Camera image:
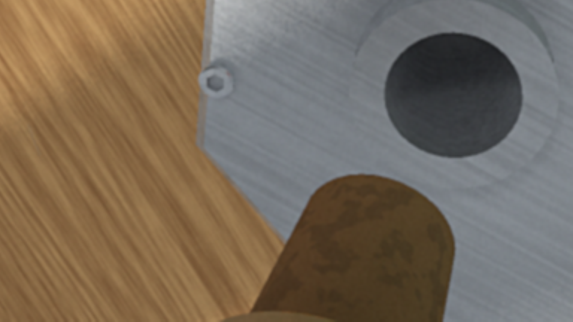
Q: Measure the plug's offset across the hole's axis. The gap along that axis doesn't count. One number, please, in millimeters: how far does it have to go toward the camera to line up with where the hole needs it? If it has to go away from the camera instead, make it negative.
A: +2.0 mm
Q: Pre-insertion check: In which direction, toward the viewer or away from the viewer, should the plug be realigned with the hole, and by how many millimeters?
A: Toward the viewer, 2.0 mm
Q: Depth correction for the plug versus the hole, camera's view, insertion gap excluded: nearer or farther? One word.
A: nearer
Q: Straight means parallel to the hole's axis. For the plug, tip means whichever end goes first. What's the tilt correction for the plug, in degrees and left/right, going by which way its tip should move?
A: 9° left
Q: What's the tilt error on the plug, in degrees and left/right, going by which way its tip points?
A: 9° right
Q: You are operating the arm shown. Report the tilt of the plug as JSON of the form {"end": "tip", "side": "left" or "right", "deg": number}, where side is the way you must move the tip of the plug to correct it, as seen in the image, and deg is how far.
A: {"end": "tip", "side": "left", "deg": 9}
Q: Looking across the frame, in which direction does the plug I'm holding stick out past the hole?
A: To the left.
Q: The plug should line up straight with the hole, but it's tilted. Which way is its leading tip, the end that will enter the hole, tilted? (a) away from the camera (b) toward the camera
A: b
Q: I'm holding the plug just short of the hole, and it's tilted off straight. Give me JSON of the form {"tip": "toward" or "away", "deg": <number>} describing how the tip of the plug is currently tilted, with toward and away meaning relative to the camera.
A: {"tip": "toward", "deg": 11}
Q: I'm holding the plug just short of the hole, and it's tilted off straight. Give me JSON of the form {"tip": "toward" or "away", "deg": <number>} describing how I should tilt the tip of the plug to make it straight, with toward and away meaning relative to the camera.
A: {"tip": "away", "deg": 11}
